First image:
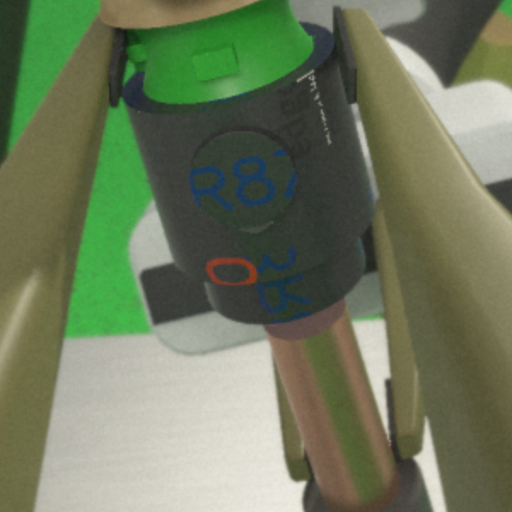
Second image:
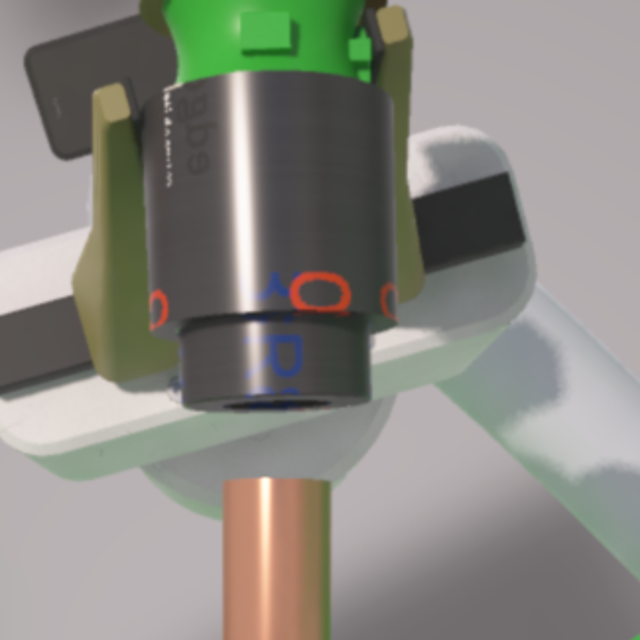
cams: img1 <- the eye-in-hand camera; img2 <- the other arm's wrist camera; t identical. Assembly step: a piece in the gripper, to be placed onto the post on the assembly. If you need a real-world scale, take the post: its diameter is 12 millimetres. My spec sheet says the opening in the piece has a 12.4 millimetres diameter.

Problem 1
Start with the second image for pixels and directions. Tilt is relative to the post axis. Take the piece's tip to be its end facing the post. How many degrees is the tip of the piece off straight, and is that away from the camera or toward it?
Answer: 3°, away from the camera
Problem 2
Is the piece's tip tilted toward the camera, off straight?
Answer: No.
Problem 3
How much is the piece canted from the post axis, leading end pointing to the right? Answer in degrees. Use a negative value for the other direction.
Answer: +2
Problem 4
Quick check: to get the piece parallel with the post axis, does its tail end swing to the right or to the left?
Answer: Right
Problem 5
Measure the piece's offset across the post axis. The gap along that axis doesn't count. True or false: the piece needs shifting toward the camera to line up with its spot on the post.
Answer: True
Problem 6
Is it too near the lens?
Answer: No
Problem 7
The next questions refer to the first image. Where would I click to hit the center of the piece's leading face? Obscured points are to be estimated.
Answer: (287, 278)
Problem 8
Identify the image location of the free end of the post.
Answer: (303, 311)
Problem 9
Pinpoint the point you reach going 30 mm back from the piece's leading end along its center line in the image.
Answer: (230, 73)
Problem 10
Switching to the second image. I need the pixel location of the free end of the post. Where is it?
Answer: (277, 482)
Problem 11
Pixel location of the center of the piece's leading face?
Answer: (276, 405)
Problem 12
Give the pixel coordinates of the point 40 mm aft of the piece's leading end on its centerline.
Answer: (264, 27)
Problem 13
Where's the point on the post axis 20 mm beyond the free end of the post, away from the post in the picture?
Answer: (277, 294)
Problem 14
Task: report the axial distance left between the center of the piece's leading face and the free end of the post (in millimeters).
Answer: 8.9 mm
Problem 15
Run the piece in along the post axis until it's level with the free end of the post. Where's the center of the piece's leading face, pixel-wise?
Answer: (276, 485)
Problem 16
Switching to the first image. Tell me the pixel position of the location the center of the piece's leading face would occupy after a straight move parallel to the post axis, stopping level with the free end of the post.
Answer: (305, 331)
